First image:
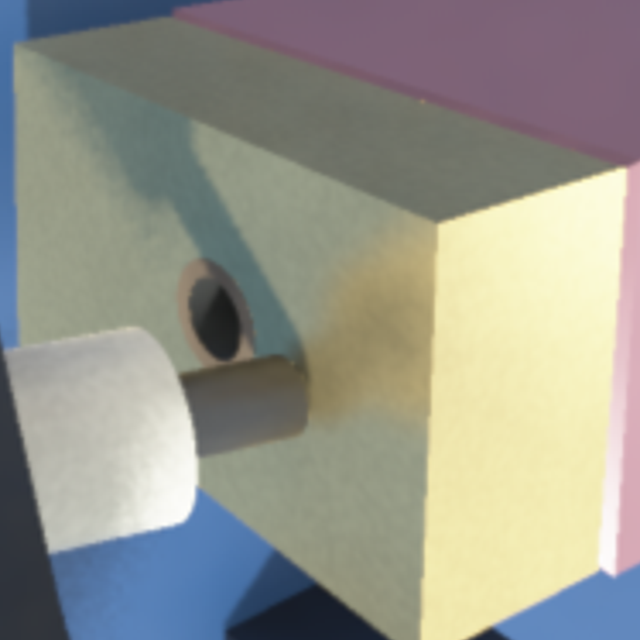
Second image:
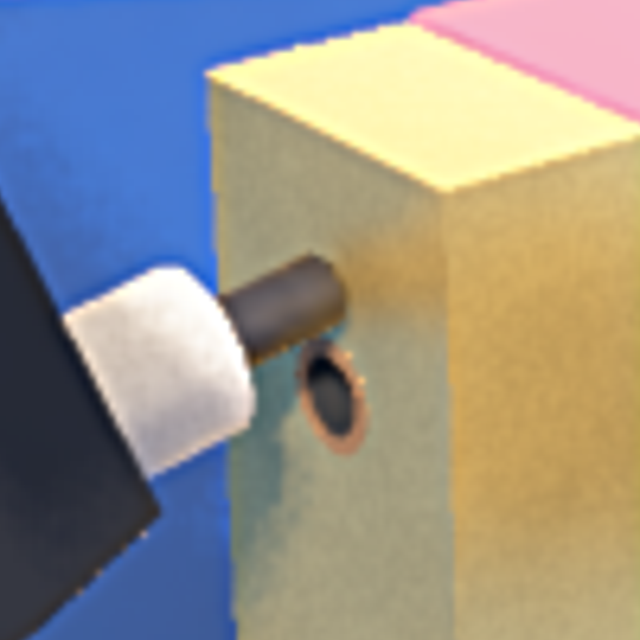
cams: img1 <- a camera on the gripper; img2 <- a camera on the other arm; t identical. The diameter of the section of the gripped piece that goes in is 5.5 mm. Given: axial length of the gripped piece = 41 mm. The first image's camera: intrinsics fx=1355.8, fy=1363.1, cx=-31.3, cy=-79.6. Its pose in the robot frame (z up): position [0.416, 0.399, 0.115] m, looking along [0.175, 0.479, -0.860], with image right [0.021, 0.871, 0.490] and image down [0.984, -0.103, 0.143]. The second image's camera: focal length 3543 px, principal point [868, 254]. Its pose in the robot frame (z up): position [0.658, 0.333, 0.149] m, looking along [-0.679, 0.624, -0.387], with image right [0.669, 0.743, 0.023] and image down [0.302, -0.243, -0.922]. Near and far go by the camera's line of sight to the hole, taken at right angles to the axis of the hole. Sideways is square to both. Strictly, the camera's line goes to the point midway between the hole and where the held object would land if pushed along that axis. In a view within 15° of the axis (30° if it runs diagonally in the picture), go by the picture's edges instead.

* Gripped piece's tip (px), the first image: [296, 392]
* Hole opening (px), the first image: [214, 319]
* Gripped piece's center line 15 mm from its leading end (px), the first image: [96, 434]
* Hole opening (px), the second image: [331, 395]
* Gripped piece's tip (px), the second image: [331, 284]
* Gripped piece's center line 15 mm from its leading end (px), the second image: [151, 374]
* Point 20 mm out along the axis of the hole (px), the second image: [86, 474]
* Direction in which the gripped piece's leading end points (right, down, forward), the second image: [0.74, -0.41, 0.54]
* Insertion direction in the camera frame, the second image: [0.74, -0.24, 0.62]
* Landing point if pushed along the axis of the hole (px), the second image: [337, 282]
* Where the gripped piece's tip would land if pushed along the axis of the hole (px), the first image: [301, 391]
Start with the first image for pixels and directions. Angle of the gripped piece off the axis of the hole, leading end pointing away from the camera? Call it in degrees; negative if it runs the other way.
-8
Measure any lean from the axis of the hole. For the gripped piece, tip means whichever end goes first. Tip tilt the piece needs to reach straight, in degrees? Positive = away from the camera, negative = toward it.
+8°
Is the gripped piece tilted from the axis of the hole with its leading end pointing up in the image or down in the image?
Down
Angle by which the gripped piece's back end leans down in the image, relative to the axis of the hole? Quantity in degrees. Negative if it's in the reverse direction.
-6
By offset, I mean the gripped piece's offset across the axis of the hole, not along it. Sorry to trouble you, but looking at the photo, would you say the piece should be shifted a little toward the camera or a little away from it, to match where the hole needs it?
away
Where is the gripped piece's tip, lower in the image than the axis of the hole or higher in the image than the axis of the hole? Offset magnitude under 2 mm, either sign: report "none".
Lower
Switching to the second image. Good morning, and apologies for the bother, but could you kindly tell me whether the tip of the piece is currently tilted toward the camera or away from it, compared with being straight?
Toward
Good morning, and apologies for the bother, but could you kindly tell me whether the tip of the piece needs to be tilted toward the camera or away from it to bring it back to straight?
Away
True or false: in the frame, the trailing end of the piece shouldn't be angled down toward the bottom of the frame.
True
